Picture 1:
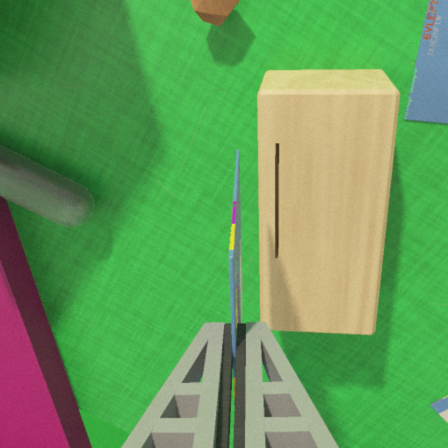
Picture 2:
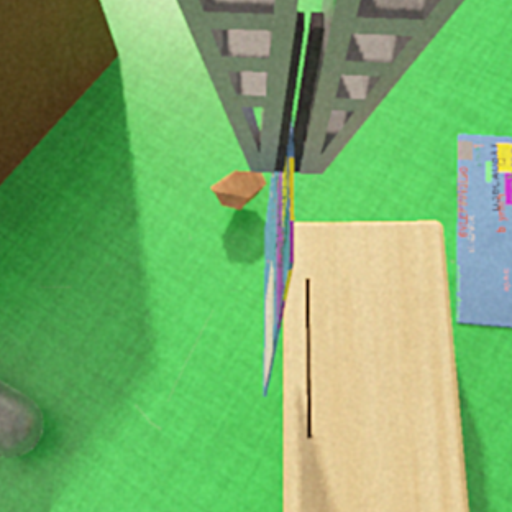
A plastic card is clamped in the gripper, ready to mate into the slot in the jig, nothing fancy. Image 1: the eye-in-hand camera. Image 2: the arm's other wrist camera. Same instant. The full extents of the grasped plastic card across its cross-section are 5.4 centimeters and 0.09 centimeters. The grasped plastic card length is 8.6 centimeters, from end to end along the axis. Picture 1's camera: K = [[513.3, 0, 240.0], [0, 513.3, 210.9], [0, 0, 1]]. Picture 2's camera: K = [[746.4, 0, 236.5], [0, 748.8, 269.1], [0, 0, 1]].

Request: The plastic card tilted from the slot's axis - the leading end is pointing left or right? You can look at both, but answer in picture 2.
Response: left
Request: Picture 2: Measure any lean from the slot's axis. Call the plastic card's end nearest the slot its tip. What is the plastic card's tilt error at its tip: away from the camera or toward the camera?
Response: The tip is off by 3° toward the camera.
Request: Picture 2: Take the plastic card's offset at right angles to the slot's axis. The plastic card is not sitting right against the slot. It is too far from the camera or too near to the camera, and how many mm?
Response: Too far from the camera, by 7 mm.
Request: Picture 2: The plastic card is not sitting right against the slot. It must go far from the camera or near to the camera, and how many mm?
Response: Near to the camera, by 7 mm.
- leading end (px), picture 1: (239, 218)
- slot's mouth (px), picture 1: (276, 203)
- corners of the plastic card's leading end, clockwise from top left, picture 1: (236, 153), (239, 153), (242, 276), (240, 276)
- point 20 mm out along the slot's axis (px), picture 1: (274, 224)
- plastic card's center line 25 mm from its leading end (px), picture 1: (238, 246)
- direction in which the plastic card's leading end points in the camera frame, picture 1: [0.01, -0.37, 0.93]
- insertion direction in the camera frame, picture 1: [0.11, -0.43, 0.90]
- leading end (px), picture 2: (265, 309)
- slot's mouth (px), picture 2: (308, 355)
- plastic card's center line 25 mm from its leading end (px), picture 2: (271, 273)
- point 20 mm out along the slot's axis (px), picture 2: (309, 336)
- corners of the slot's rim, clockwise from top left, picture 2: (305, 279), (309, 279), (312, 436), (306, 436)
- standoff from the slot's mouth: 28 mm
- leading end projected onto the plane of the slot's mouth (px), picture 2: (269, 337)
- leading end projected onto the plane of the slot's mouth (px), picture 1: (246, 190)
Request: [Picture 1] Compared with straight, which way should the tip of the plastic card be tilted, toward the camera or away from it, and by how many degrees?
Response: Toward the camera, 4°
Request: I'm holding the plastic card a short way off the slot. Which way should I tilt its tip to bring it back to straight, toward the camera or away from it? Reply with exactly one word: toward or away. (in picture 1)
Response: toward
